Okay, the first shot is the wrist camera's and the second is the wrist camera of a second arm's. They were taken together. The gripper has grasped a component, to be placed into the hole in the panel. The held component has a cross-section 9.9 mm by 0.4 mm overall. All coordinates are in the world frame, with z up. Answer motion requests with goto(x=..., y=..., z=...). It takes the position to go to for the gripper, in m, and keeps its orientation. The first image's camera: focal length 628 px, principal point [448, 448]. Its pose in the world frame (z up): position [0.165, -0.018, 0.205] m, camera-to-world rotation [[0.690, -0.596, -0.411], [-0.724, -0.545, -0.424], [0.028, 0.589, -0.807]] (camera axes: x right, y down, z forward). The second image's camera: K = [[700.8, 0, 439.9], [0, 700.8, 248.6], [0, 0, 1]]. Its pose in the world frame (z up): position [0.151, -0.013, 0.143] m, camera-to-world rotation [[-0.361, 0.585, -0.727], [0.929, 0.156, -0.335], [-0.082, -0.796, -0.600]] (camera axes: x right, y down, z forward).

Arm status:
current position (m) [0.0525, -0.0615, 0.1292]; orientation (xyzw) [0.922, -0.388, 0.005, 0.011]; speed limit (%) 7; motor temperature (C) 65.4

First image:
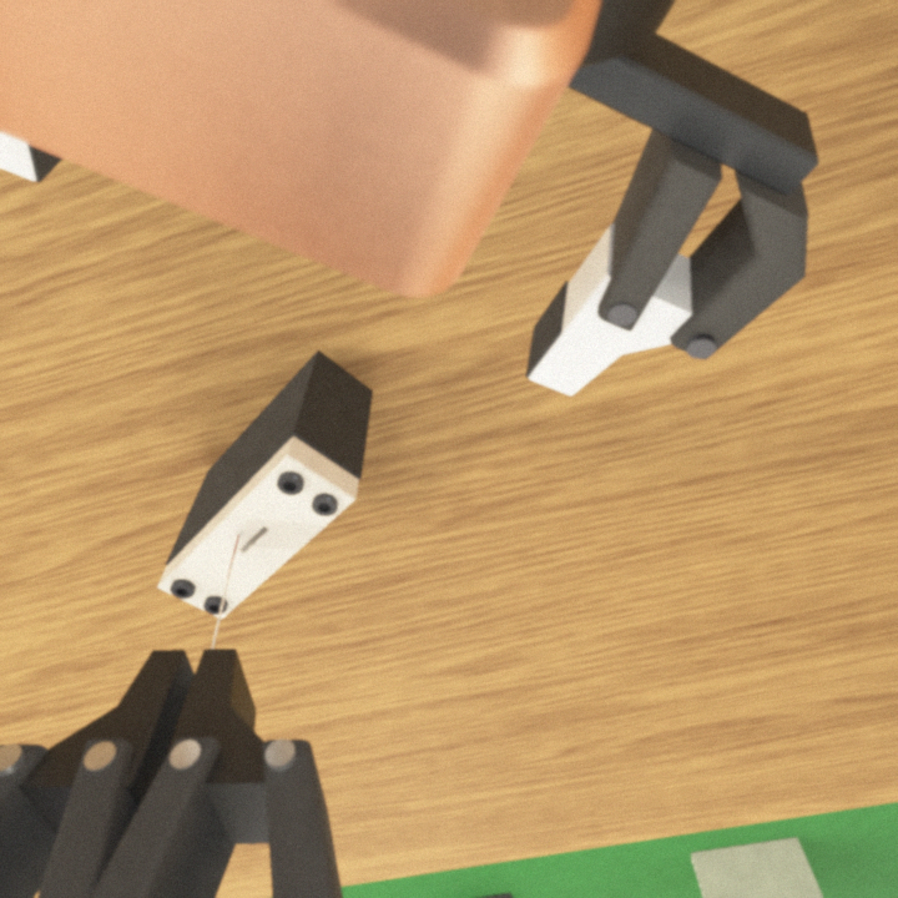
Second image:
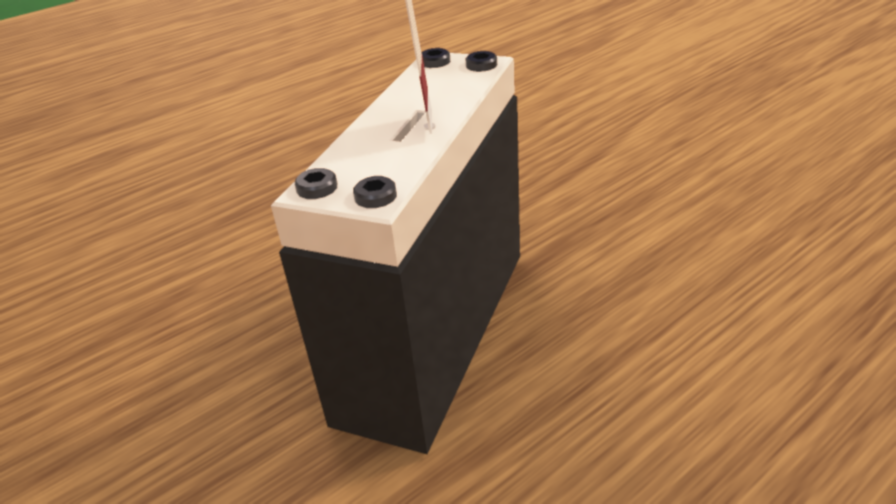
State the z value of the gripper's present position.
0.1292
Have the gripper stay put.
goto(x=0.0525, y=-0.0615, z=0.1292)
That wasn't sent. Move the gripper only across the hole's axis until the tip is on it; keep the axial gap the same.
goto(x=0.0526, y=-0.0657, z=0.1292)
